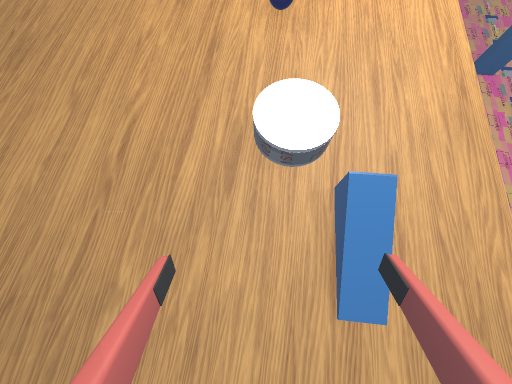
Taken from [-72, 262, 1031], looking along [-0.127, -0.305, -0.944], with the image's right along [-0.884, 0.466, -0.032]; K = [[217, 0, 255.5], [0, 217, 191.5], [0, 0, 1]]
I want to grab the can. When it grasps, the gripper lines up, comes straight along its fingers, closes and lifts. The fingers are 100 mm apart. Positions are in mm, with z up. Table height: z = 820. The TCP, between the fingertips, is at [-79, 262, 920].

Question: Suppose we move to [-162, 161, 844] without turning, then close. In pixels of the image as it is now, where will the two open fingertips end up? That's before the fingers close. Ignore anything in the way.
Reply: [244, 130] and [344, 128]

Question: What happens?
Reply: It's held firmly, and lifts cleanly.
